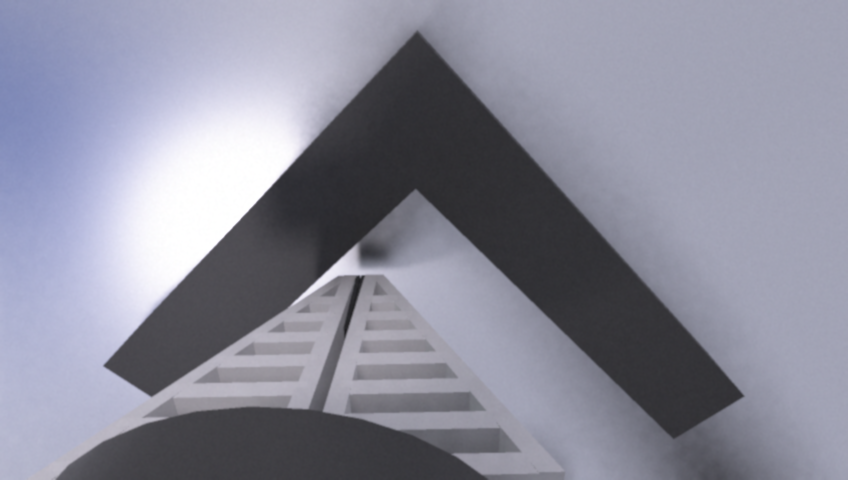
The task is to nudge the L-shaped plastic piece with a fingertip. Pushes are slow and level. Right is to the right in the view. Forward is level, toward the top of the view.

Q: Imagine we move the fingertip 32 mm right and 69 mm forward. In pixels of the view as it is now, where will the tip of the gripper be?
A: (492, 11)

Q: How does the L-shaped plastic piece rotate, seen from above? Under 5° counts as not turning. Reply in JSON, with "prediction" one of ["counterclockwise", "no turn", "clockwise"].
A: {"prediction": "clockwise"}

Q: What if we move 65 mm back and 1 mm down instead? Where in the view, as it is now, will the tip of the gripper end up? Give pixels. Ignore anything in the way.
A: (372, 454)

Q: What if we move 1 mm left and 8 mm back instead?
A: (359, 309)
